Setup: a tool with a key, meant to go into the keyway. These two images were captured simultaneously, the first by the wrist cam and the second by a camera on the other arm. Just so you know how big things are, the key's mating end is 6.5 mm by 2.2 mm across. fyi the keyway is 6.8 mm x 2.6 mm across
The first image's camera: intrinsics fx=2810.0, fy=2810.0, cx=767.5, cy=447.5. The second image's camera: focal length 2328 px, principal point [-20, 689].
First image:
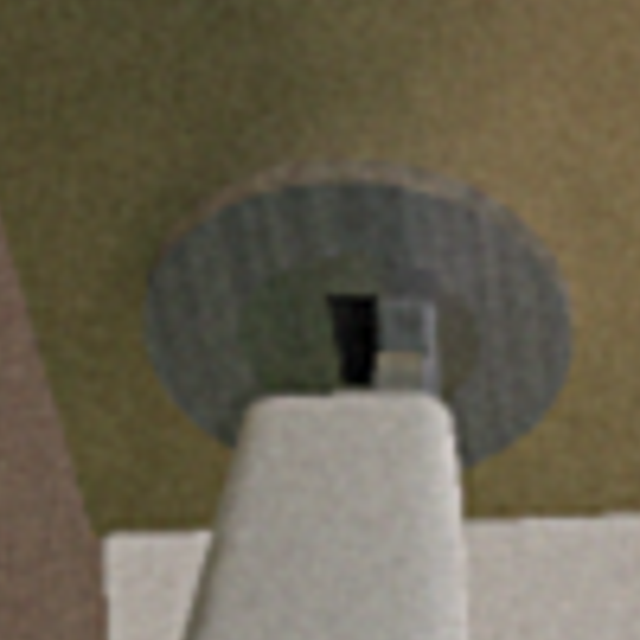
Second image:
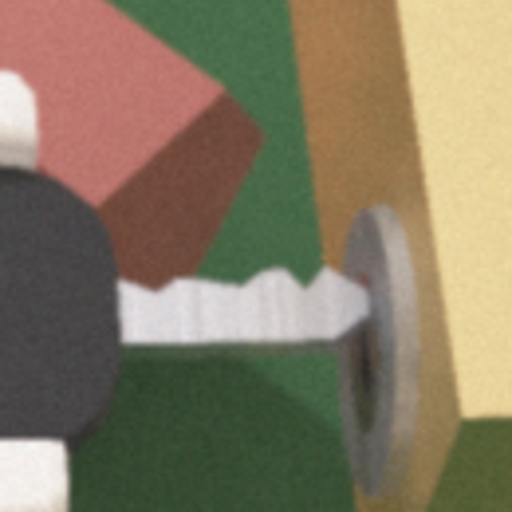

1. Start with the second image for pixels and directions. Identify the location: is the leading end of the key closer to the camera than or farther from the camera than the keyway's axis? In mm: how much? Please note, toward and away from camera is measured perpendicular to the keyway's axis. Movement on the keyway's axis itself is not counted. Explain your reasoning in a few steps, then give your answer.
The second image: tip at [365, 309], keyway at [364, 354]
The first image: tip at [412, 312], keyway at [359, 341]
Let g be the gap along the axis, d the offset away from the second image's camera, and s the offset downward in the second image
s ≈ -3.4 mm
In the second image it looks -0.1 mm out along the axis: 0.98 g + 0.2 d = -0.1
In the first image it looks 2.6 mm across the axis (right is positive): -0.93 d - 0.37 s = 2.6
Solving: g = 0.2 mm, d = -1.4 mm
=> 1.4 mm closer
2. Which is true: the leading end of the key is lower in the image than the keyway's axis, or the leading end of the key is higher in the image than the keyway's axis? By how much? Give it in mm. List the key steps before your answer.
Tip at [365, 309], keyway at [364, 354]
Gap along the axis ≈ 0.2 mm
Pushed straight in, it lands at [368, 309]
Its miss has a component of 44.2 px up in the image
Scale that way ≈ 13.19 px/mm
Offset = 44.2 / 13.19 = 3.4 mm
=> 3.4 mm higher
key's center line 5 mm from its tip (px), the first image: [407, 380]
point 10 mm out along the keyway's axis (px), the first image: [347, 483]
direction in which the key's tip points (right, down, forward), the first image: [-0.04, -0.72, 0.70]
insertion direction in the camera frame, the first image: [-0.04, -0.73, 0.68]
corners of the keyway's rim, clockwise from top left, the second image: [362, 307], [373, 383], [367, 401], [356, 325]
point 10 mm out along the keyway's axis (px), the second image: [235, 359]
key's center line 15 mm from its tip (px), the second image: [169, 313]
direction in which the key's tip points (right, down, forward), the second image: [1.00, -0.02, 0.03]
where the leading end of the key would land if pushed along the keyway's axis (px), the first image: [412, 309]
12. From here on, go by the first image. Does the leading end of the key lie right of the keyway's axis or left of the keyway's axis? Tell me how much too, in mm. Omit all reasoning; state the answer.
2.6 mm right
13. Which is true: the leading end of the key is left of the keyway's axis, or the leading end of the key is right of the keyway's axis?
right
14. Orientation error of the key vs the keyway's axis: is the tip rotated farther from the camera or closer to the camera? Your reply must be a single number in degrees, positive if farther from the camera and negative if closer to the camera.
1
